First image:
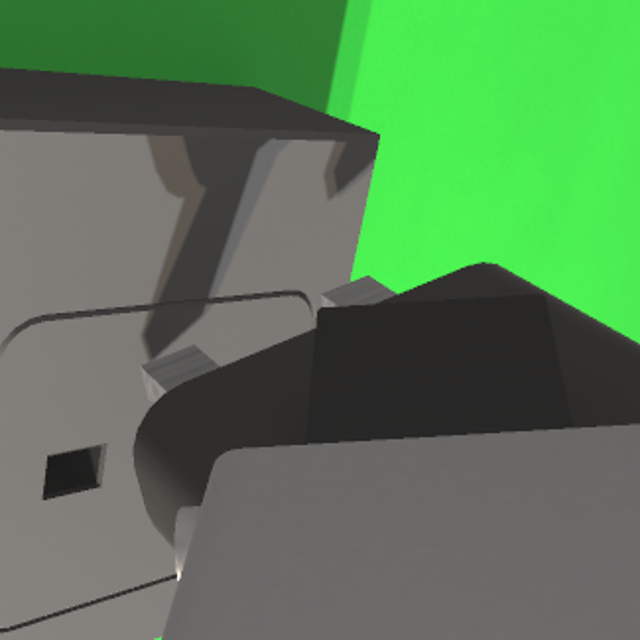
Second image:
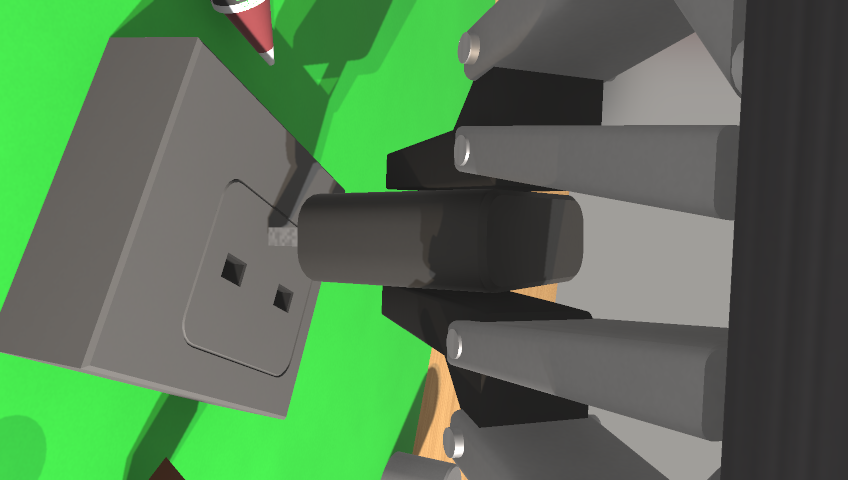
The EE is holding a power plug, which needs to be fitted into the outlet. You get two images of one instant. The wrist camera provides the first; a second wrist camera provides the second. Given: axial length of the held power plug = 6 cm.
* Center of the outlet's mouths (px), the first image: (157, 453)
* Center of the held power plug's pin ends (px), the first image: (259, 332)
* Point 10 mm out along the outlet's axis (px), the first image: (217, 491)
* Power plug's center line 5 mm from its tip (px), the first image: (282, 350)
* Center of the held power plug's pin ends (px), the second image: (311, 235)
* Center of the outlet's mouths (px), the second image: (260, 285)
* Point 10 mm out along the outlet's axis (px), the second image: (299, 290)
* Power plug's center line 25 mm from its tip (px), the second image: (395, 237)
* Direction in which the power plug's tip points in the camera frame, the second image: [-0.83, -0.02, 0.56]
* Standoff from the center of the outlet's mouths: 4.7 mm
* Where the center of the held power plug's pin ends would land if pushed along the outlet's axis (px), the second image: (294, 234)
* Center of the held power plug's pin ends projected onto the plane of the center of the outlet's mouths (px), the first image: (230, 317)
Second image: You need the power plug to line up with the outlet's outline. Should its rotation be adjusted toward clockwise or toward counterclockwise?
It should be adjusted toward clockwise.
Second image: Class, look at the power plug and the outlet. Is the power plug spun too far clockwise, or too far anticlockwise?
anticlockwise
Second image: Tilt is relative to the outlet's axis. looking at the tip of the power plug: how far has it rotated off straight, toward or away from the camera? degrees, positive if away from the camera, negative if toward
+14°
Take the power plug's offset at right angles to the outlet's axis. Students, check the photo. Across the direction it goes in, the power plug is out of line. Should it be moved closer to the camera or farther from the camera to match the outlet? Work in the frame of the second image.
Closer
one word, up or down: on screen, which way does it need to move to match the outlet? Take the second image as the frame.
down
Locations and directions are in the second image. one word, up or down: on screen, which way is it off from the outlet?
up
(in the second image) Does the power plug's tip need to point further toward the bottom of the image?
No
